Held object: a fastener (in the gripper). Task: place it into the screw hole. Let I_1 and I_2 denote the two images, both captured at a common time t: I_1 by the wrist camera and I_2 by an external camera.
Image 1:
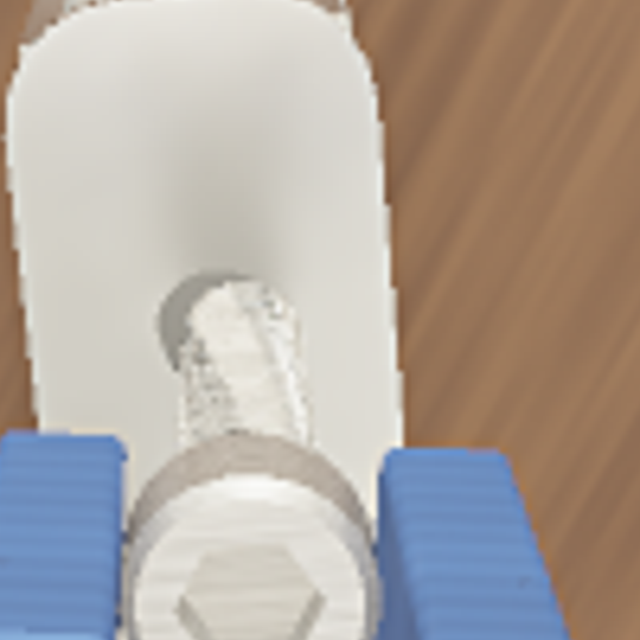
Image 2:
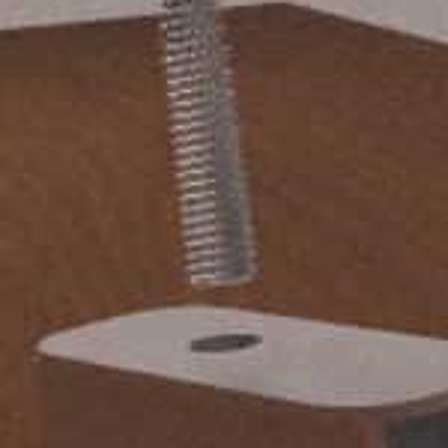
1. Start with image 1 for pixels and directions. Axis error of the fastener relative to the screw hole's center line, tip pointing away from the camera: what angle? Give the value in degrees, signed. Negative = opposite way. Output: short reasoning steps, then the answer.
Tip at (243, 339)
50 mm back along its center line: (249, 574)
If it were straight, that would be at (263, 612)
The difference has a component of 37.9 px toward the camera
At about 15.16 px/mm, that's 37.9 / 15.16 = 2.5 mm
Its tail end leans asin(2.5 / 50) = 3° that way, so its tip points away from the camera
=> 3

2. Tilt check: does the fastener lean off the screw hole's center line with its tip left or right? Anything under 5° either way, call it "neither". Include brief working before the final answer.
Tip at (243, 339)
50 mm back along its center line: (249, 574)
If it were straight, that would be at (263, 612)
The difference has a component of 12.7 px left
At about 16.46 px/mm, that's 12.7 / 16.46 = 0.8 mm
Its tail end leans asin(0.8 / 50) = 1° that way, so its tip points right
=> neither
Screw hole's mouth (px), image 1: (217, 328)
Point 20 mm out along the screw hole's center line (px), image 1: (221, 414)
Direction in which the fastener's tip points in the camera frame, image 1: [0.03, -0.20, 0.98]
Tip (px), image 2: (224, 280)
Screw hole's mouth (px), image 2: (224, 343)
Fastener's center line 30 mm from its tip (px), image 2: (197, 65)
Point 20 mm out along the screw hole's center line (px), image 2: (212, 197)
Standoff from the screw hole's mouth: 8.0 mm
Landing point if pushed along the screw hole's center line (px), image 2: (229, 338)
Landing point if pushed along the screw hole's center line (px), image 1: (241, 308)

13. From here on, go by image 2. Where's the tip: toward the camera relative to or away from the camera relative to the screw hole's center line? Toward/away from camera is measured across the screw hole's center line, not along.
Away

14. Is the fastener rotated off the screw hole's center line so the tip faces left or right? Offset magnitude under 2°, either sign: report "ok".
Right

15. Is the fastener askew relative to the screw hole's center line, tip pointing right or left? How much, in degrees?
Right, 2°
